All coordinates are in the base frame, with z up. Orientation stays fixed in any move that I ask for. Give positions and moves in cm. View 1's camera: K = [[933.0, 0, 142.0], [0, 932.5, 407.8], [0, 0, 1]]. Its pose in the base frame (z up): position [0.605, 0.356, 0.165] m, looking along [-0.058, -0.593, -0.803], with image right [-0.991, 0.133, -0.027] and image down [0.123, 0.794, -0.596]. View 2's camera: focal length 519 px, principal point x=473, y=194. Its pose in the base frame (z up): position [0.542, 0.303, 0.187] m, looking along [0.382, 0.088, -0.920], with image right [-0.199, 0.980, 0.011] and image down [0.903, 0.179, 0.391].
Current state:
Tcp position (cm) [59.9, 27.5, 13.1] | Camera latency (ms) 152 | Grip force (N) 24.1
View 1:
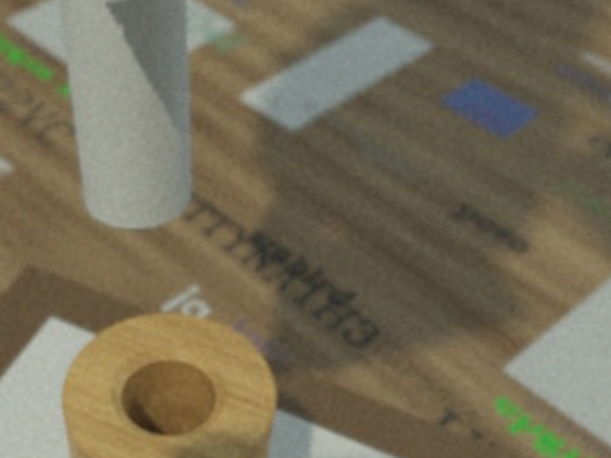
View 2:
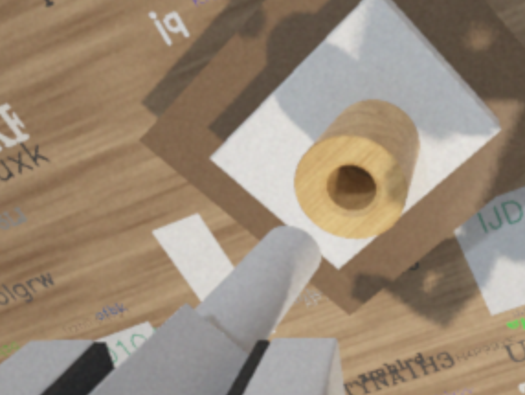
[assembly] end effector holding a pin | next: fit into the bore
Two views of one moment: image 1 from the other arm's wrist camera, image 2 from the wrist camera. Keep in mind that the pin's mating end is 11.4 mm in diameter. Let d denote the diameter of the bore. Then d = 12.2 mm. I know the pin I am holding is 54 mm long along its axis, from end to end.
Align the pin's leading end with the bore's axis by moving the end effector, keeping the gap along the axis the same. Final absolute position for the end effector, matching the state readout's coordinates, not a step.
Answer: [59.7, 28.0, 13.1]
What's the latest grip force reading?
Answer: 24.1 N
